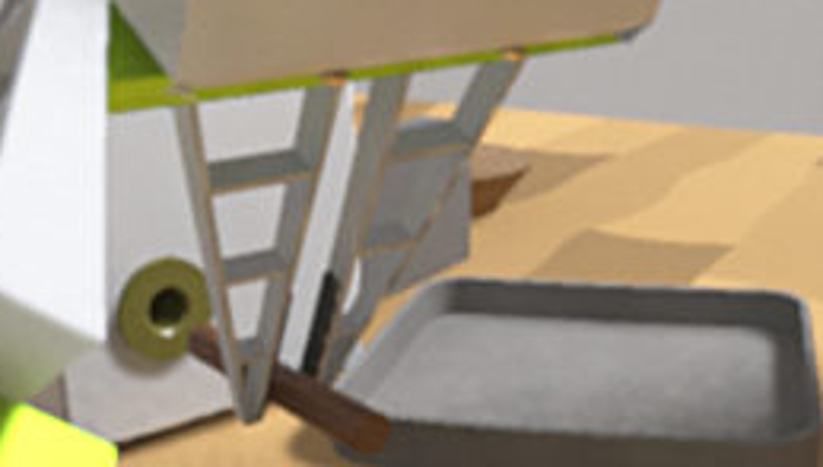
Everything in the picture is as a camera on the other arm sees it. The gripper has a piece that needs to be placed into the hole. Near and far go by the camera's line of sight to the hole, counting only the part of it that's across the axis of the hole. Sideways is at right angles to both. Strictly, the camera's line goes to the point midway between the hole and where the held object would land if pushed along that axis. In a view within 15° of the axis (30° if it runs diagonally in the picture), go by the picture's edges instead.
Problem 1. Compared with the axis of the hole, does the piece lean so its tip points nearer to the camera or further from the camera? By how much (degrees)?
1° further

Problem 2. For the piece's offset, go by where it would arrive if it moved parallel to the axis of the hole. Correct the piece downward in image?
No

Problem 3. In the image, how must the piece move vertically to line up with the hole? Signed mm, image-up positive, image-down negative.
+2.4 mm

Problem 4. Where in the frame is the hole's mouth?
(168, 310)

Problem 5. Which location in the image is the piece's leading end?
(204, 341)

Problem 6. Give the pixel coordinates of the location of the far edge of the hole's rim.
(184, 319)

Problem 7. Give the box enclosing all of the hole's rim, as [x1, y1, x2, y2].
[149, 289, 187, 331]

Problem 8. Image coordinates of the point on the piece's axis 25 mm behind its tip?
(265, 376)

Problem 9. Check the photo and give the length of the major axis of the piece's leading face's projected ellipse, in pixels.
39

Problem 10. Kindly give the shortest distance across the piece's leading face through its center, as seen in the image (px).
32

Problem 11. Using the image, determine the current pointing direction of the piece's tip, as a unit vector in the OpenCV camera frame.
[-0.61, -0.05, 0.79]

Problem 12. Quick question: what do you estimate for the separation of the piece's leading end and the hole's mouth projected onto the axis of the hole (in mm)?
18.8

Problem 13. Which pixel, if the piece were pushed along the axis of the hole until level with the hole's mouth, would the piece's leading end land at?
(163, 319)

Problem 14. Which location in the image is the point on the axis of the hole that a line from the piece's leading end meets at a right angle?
(209, 332)

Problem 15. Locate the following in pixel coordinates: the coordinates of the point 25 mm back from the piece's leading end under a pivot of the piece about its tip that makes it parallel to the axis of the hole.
(266, 375)

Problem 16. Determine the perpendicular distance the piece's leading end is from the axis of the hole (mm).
2.4
